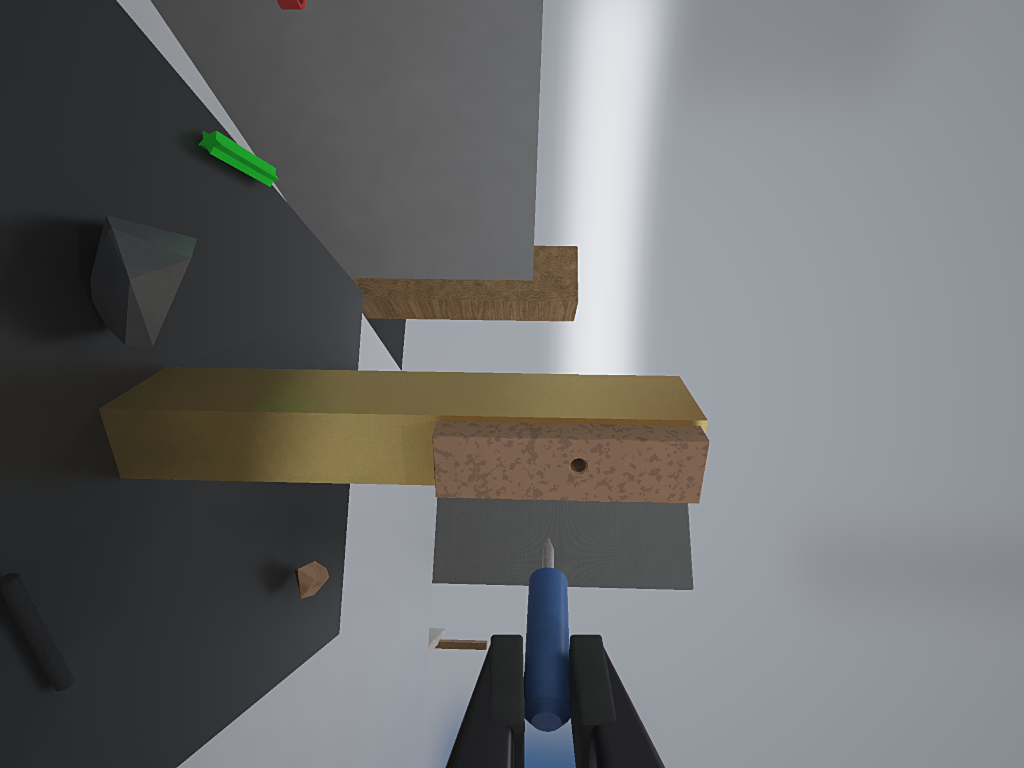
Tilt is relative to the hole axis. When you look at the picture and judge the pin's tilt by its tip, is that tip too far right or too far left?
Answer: The tip is too far right.
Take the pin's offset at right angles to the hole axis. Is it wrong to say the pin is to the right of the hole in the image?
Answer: Yes
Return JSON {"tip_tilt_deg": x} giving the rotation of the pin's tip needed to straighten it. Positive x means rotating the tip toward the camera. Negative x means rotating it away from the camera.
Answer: {"tip_tilt_deg": -2}
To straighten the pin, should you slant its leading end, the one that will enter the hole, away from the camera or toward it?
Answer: away
